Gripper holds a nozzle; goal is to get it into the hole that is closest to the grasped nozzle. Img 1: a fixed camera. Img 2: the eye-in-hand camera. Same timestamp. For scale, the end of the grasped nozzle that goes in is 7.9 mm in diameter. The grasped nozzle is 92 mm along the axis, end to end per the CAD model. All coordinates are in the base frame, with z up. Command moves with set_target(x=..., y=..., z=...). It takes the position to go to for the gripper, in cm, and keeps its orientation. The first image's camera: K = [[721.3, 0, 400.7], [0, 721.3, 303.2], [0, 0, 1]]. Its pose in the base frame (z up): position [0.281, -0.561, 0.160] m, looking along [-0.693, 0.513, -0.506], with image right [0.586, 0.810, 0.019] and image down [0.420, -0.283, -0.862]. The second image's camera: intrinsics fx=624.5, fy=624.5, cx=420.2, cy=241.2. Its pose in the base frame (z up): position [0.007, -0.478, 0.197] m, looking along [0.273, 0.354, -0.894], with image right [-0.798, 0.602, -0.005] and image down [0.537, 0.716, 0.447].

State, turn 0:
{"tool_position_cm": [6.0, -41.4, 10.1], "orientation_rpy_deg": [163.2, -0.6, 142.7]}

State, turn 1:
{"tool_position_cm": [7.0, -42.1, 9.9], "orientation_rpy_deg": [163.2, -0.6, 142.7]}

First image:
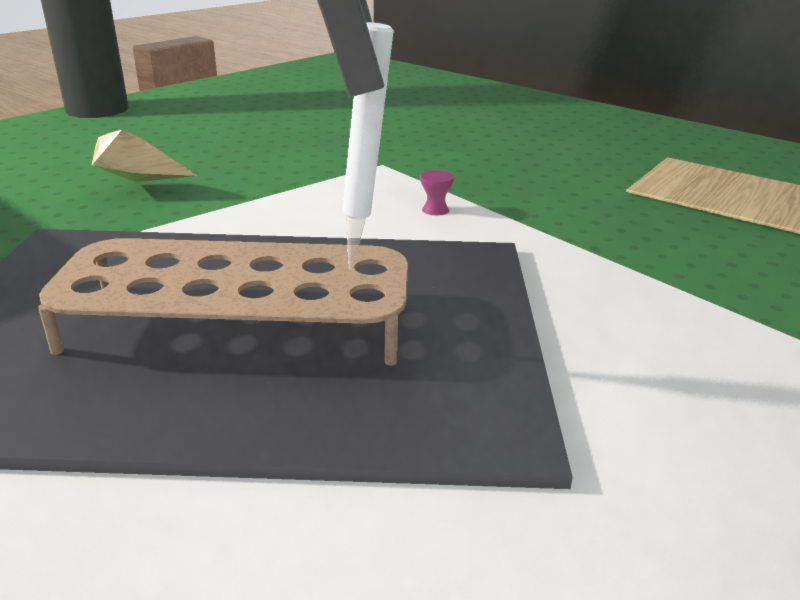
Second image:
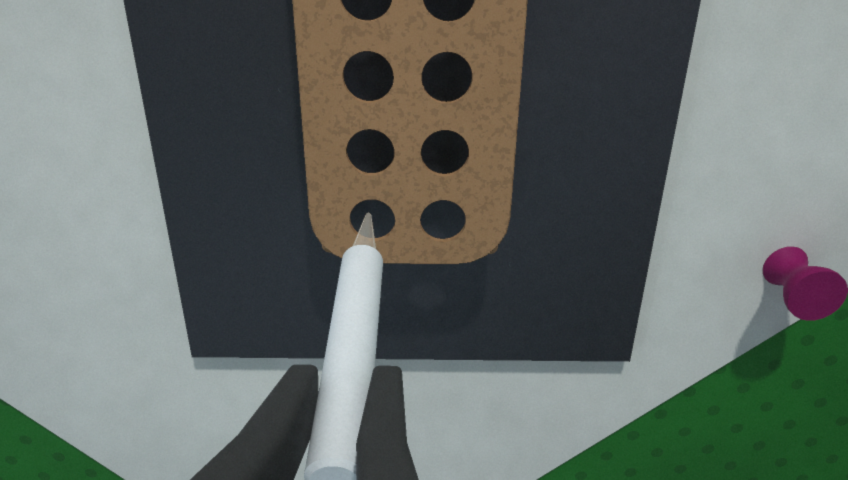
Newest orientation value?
[163.2, -0.6, 142.7]

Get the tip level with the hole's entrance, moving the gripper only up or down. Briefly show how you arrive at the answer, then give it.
Now at [7.0, -42.1, 9.9]
Move by [0.0, 0.0, -1.1]
x: 7.0 + 0.0 = 7.0
y: -42.1 + 0.0 = -42.1
z: 9.9 - 1.1 = 8.8
Answer: set_target(x=7.0, y=-42.1, z=8.8)

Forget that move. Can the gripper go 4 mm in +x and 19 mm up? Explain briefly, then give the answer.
Now at [7.0, -42.1, 9.9]
Move by [0.4, 0.0, 1.9]
x: 7.0 + 0.4 = 7.4
y: -42.1 + 0.0 = -42.1
z: 9.9 + 1.9 = 11.8
Answer: set_target(x=7.4, y=-42.1, z=11.8)

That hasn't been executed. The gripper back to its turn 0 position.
set_target(x=6.0, y=-41.4, z=10.1)
